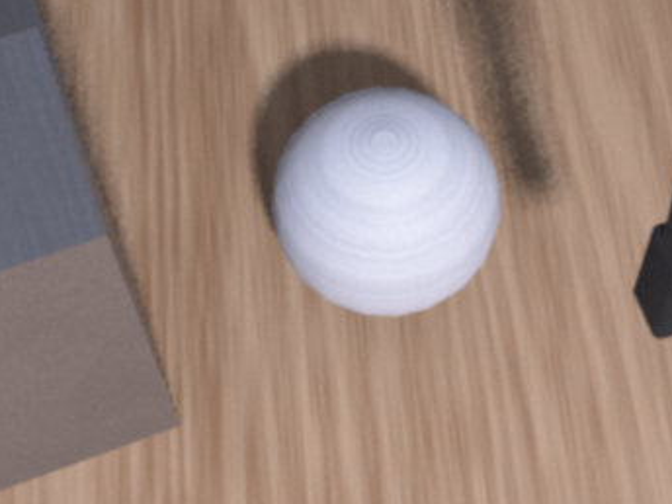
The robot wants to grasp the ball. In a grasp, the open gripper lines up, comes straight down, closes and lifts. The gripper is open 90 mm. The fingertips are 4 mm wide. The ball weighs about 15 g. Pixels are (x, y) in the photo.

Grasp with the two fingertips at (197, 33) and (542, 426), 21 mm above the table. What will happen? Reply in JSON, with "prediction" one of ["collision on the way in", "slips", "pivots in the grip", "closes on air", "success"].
{"prediction": "success"}
